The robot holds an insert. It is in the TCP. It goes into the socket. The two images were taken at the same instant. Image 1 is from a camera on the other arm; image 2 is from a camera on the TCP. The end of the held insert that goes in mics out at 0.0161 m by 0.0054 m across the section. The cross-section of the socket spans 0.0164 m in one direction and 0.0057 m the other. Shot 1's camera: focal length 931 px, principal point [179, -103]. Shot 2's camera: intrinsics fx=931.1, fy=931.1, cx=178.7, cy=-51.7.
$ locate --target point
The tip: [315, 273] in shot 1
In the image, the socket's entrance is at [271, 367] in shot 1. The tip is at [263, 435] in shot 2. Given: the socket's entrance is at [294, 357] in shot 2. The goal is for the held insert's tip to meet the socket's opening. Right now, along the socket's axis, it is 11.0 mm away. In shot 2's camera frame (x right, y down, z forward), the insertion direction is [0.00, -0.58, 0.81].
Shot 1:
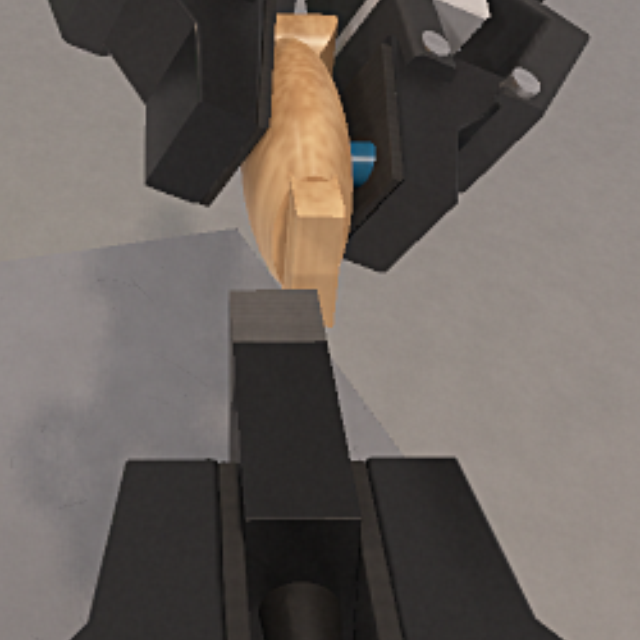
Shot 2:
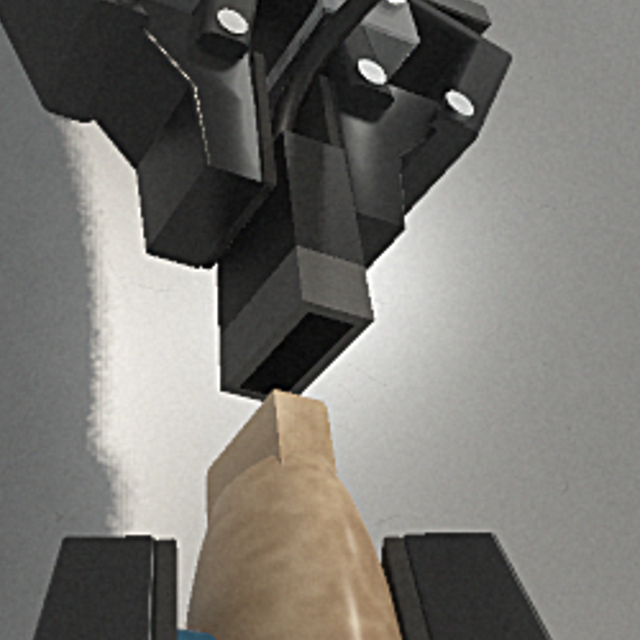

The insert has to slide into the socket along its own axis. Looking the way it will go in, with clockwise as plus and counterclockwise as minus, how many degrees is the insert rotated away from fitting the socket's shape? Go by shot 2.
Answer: -2.3°
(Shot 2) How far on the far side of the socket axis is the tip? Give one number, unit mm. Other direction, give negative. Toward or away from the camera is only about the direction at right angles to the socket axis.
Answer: -5
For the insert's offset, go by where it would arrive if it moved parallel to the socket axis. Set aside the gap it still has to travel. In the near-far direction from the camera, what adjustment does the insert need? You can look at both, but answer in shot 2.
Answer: Move it farther from the camera.
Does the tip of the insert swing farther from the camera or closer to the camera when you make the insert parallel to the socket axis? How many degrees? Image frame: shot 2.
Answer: 1.3 degrees closer
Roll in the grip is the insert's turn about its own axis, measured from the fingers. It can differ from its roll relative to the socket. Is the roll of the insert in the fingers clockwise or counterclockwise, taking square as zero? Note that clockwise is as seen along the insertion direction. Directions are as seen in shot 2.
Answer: clockwise
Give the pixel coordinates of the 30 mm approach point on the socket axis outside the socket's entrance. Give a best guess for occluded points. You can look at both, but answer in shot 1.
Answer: [250, 189]
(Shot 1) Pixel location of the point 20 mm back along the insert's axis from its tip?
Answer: [295, 165]
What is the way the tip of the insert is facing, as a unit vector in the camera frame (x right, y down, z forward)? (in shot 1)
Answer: [0.00, 0.34, -0.94]
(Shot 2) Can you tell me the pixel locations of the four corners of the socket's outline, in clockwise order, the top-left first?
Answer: [308, 311], [355, 324], [282, 399], [238, 387]
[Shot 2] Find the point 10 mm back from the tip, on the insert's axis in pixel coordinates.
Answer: [272, 547]
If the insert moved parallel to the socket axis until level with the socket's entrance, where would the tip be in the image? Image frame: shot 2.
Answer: [256, 332]
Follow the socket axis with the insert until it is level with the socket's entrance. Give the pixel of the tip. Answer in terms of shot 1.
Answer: [330, 348]
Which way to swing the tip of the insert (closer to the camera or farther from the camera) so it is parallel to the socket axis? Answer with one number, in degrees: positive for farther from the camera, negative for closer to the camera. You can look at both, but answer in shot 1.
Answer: -1.5
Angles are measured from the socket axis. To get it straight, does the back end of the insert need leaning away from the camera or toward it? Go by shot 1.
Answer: Away from the camera
